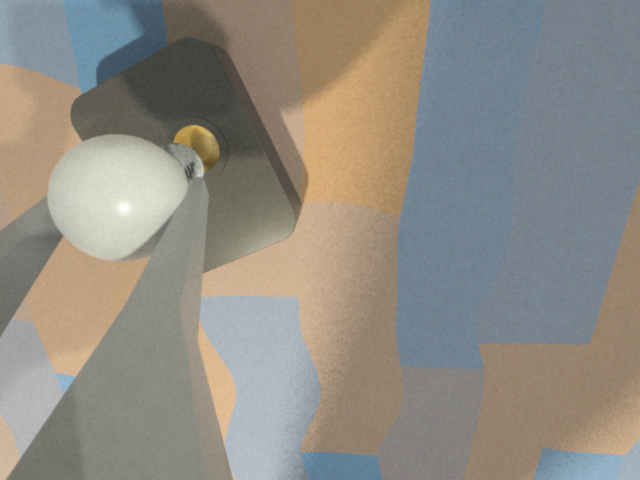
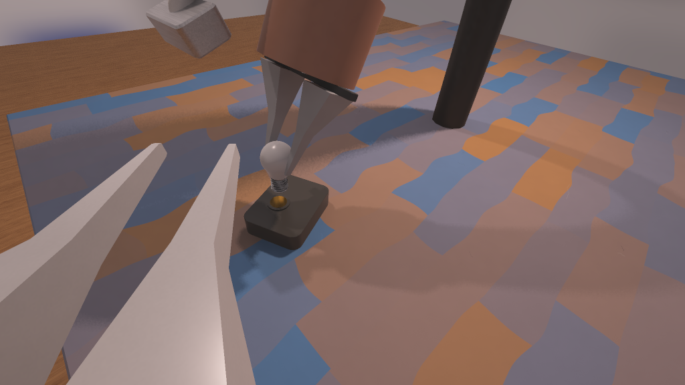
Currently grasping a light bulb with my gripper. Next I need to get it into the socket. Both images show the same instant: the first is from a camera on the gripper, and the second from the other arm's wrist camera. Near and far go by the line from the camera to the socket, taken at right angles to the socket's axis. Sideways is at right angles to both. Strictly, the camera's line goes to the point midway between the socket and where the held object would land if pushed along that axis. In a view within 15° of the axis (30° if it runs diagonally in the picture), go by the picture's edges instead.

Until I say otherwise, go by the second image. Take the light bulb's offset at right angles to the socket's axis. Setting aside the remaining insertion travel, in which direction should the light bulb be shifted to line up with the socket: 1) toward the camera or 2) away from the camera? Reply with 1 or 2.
1
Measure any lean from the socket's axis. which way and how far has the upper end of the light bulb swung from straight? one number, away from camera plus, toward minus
+2°
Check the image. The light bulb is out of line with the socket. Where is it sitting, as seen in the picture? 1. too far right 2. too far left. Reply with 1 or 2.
1
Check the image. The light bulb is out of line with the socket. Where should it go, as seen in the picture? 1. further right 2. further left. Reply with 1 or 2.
2
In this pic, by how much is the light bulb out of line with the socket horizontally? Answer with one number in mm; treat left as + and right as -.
-2.7 mm
